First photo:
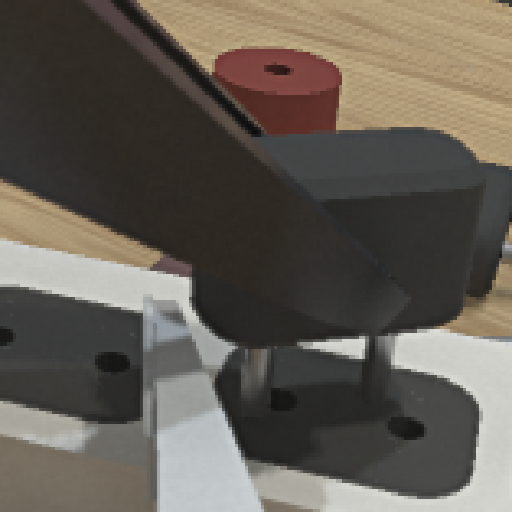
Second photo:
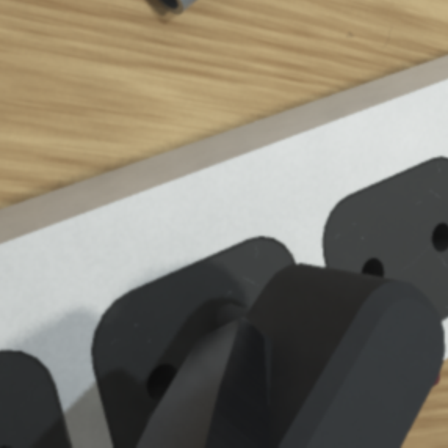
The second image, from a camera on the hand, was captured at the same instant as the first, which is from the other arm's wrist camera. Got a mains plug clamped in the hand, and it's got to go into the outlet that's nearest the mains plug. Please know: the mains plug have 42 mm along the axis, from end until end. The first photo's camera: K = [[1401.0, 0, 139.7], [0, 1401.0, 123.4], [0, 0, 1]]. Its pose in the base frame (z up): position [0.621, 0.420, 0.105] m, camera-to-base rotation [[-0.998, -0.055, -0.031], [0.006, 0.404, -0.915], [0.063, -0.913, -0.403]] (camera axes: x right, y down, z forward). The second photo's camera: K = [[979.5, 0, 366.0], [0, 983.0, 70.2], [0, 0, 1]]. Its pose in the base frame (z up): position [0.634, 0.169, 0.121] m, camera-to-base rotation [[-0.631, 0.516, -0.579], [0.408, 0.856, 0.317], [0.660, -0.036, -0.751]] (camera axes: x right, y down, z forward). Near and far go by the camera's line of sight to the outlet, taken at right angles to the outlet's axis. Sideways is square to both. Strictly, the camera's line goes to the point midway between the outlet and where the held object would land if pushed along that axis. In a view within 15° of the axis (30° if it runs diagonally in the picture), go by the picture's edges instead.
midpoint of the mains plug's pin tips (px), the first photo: (313, 406)
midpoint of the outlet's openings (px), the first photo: (342, 413)
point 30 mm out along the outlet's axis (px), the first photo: (368, 234)
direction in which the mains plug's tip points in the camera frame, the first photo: [-0.06, 0.91, 0.40]
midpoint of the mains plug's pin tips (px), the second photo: (191, 368)
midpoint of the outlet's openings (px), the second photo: (213, 356)
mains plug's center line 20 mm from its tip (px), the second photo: (265, 395)
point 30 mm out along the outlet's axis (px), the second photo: (331, 395)
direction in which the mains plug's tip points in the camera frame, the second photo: [-0.66, 0.04, 0.75]
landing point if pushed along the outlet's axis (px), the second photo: (191, 368)
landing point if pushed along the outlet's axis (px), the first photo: (313, 407)

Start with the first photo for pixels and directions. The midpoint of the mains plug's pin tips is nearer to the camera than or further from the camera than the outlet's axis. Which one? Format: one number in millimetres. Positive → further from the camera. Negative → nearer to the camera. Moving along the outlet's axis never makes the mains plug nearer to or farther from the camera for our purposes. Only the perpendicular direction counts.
+0.4

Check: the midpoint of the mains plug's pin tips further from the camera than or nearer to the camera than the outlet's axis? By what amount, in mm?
0.4 mm further

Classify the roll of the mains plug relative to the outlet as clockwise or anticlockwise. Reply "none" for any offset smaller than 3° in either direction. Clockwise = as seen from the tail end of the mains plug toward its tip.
anticlockwise

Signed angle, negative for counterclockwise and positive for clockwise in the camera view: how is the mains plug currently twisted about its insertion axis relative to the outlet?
-33°

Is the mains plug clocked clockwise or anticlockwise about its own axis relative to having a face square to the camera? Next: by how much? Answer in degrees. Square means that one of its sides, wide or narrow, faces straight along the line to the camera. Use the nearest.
27° anticlockwise

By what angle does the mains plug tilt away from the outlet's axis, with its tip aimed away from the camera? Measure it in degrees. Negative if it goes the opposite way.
0

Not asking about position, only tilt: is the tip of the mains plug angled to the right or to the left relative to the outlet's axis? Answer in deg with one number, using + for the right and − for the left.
0

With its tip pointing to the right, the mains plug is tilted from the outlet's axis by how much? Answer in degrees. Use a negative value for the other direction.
0
